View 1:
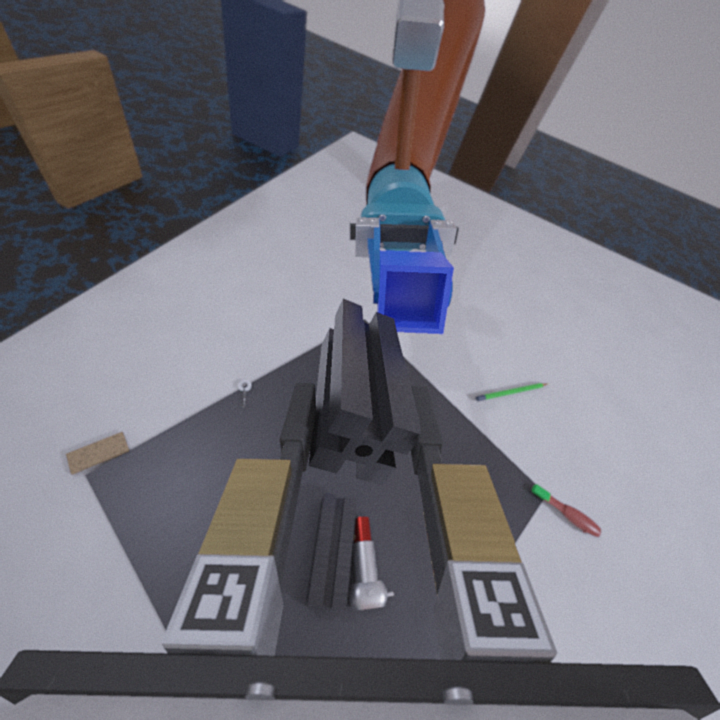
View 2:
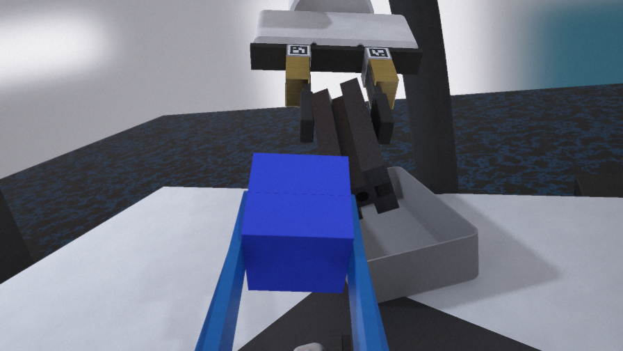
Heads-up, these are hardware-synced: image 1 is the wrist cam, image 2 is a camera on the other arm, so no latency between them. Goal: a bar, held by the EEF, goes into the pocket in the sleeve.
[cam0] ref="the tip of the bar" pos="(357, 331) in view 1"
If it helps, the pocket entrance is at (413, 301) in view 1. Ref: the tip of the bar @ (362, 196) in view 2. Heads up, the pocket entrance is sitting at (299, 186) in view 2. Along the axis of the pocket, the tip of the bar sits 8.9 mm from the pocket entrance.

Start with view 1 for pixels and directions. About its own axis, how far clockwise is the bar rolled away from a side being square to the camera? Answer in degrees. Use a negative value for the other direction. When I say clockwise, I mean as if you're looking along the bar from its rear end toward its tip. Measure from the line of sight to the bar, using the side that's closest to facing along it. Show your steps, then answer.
Across its tip, its midline runs from (332, 321) to (381, 340)
Square to the camera, that would run from (330, 332) to (384, 329)
So it's rolled about 27° clockwise
Final answer: 27
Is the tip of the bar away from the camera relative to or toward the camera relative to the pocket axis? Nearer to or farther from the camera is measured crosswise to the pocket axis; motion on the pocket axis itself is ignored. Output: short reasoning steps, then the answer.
View 1: tip at (357, 331), pocket at (413, 301)
View 2: tip at (362, 196), pocket at (299, 186)
Let g be the gap along the axis, d the offset away from view 1's camera, and s the offset to the right in view 1
s ≈ -32.1 mm
In view 1 it looks 5.7 mm out along the axis: 0.33 g + 0.91 d + 0.23 s = 5.7
In view 2 it looks -3.7 mm out along the axis: 0.74 g - 0.66 d + 0.09 s = -3.7
Solving: g = 8.9 mm, d = 11.2 mm
Final answer: away
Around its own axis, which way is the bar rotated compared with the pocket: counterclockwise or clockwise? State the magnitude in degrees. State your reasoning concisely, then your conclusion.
Across its tip, its midline runs from (332, 321) to (381, 340)
Matched to the pocket, that would run from (330, 330) to (384, 331)
So it's rolled about 23° clockwise
Final answer: clockwise, 23 deg
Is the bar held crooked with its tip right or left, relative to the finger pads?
left
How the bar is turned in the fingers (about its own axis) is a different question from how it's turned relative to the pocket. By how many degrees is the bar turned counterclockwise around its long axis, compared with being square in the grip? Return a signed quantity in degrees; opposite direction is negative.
-23
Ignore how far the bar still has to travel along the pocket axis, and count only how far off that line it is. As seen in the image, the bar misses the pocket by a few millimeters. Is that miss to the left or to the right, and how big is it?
To the left, 32.1 mm
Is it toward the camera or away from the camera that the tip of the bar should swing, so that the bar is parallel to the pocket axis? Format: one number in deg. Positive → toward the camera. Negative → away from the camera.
-7
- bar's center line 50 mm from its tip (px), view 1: (360, 389)
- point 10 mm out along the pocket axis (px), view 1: (415, 307)
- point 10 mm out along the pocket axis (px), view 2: (300, 170)
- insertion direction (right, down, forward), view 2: [-0.01, 0.72, -0.69]
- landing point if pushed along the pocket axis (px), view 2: (363, 211)
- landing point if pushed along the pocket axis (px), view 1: (358, 324)
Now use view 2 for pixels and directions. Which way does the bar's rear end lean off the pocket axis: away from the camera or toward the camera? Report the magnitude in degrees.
away, 6 deg
